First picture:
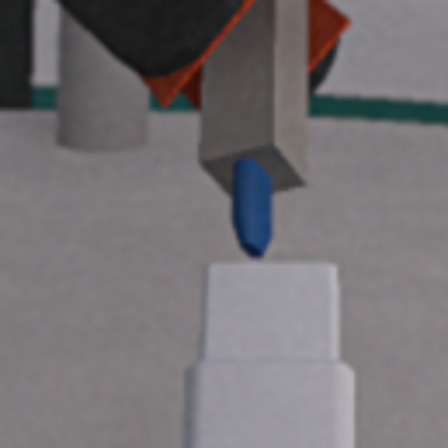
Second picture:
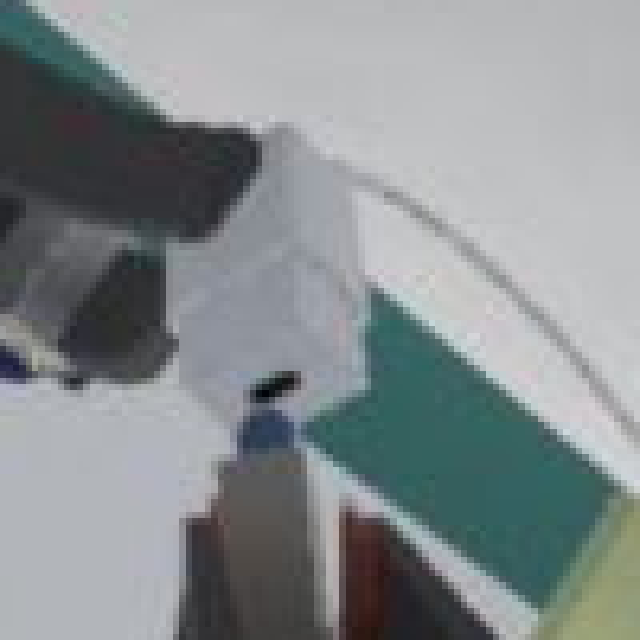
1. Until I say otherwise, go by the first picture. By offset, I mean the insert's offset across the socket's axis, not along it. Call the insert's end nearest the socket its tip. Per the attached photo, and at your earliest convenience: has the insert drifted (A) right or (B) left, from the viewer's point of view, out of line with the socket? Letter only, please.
B

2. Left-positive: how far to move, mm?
-2.4 mm

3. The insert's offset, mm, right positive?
-2.4 mm
